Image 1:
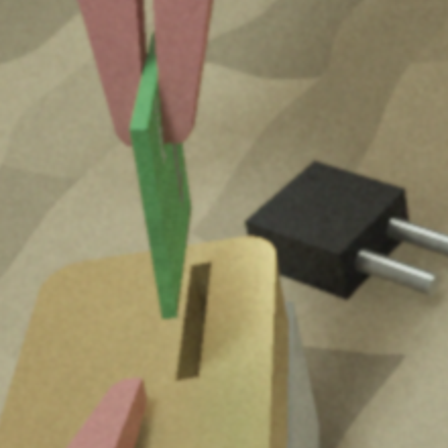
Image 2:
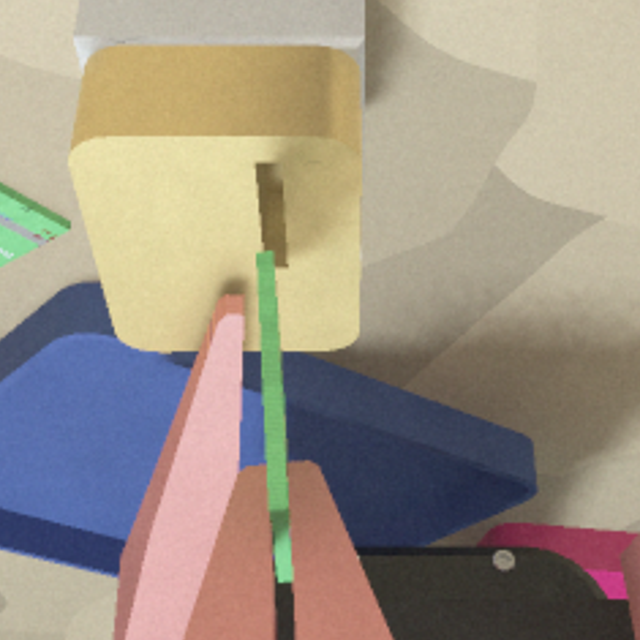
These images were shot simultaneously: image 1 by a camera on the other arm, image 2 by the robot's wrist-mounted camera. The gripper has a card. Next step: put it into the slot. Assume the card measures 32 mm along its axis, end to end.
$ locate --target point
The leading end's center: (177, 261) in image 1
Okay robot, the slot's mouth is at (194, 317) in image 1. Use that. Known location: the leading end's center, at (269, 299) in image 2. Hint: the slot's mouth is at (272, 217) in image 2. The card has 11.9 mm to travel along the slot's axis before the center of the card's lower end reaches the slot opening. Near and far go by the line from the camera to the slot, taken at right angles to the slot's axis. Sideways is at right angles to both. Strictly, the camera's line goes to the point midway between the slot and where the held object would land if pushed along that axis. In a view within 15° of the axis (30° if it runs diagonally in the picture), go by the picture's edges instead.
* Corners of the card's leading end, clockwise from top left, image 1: (178, 210), (192, 209), (177, 319), (161, 321)
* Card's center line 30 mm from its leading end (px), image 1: (151, 88)
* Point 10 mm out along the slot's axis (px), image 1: (181, 267)
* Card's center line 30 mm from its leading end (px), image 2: (281, 530)
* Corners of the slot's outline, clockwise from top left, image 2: (254, 161), (281, 161), (288, 267), (264, 267)
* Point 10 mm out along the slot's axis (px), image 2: (269, 282)
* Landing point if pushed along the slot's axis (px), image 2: (272, 221)
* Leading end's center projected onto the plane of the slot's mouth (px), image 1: (194, 321)
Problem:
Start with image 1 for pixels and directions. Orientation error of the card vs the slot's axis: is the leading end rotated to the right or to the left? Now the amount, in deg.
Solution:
Left, 4°
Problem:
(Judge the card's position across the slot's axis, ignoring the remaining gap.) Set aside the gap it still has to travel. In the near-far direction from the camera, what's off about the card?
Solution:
It's too near the camera.
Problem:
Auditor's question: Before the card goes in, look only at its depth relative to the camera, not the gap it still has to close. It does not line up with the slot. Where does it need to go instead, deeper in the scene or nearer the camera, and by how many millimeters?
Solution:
Deeper in the scene, 1 mm
